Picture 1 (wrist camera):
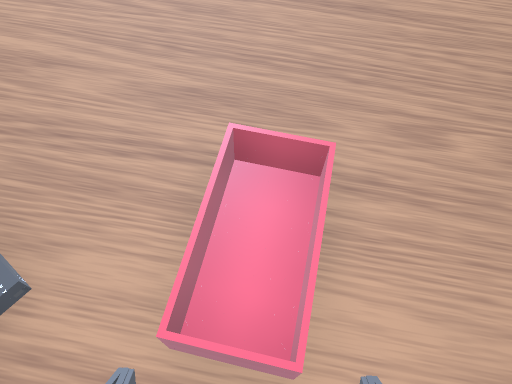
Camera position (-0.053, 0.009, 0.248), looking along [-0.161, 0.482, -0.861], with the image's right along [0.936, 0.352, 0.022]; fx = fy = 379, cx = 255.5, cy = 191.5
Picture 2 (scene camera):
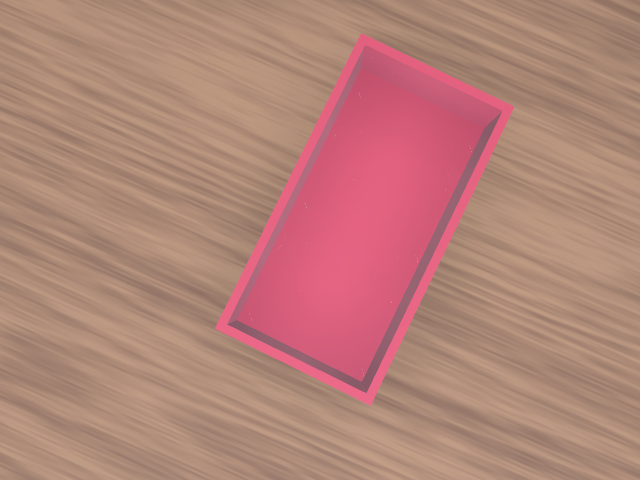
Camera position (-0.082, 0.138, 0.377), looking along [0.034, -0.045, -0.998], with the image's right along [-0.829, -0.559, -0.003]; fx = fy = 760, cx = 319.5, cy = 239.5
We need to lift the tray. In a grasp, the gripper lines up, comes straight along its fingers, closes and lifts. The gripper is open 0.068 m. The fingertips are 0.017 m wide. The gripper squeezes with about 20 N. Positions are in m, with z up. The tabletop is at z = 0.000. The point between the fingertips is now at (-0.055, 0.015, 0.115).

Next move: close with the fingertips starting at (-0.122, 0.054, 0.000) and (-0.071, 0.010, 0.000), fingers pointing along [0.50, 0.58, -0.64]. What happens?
A finger hits the table on the way in.
